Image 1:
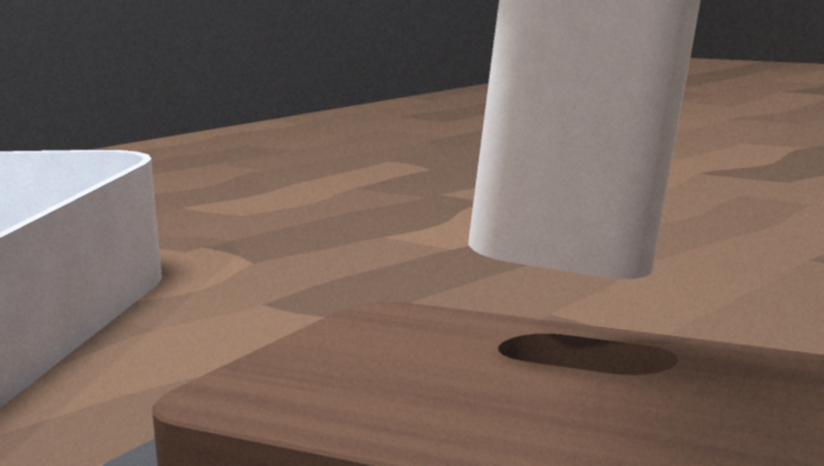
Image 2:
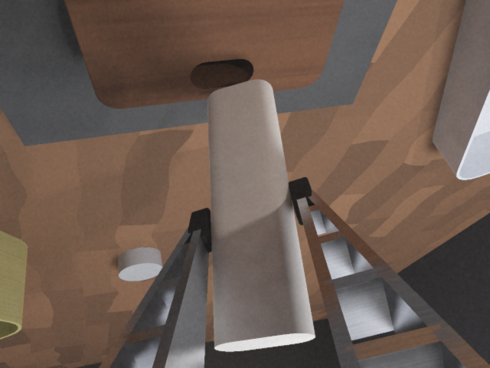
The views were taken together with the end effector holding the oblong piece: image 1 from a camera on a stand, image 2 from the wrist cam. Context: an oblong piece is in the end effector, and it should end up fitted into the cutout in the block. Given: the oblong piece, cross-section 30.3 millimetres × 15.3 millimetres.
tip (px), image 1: (560, 255)
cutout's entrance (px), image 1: (586, 353)
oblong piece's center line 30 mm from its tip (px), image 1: (587, 75)
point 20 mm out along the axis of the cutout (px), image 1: (584, 235)
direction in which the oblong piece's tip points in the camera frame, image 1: [-0.11, 0.95, 0.31]
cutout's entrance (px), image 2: (222, 74)
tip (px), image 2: (239, 97)
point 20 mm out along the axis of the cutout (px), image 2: (232, 103)
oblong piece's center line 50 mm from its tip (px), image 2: (249, 190)
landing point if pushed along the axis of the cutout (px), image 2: (231, 74)
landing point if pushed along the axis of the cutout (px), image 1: (561, 349)

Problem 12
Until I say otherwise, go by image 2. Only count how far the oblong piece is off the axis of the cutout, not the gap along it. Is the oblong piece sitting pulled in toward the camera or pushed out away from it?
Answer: Pushed out away from the camera, 2 mm.

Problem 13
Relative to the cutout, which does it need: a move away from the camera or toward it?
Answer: toward

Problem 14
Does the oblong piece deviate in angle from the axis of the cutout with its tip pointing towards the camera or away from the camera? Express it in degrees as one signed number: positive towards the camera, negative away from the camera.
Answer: -2.5

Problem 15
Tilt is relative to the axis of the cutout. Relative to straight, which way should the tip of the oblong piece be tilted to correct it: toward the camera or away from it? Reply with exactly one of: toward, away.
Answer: toward

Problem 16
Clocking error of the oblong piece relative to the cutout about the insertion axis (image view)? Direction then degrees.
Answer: CCW 21.0 deg

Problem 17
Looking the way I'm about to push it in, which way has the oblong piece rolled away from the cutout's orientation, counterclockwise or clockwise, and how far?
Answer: Counterclockwise, 21.0°.
